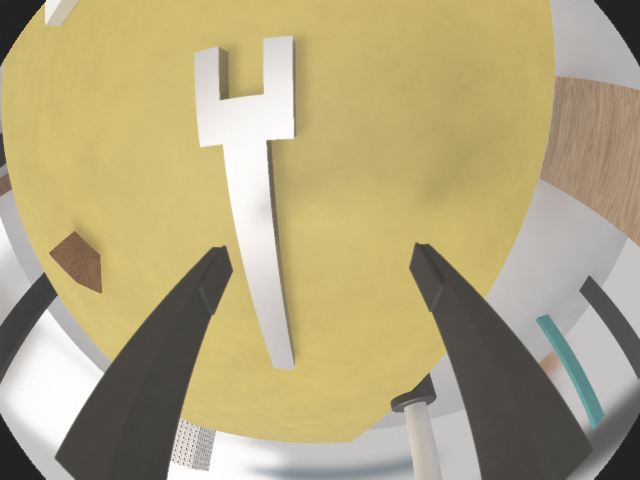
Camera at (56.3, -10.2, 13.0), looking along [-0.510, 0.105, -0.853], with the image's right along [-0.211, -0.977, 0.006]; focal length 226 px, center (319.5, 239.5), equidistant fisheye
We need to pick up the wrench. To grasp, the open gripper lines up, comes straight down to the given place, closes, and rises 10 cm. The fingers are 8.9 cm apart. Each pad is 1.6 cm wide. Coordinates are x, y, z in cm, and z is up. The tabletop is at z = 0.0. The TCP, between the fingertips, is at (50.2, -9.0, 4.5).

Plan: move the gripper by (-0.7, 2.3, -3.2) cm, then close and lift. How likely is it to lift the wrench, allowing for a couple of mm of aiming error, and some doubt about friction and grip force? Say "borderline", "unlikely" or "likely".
borderline

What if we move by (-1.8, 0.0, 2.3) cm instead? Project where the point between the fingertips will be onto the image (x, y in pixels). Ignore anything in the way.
(328, 319)

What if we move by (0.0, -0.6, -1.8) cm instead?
(331, 236)

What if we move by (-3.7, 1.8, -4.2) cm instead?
(307, 269)

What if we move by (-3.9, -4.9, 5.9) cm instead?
(454, 389)
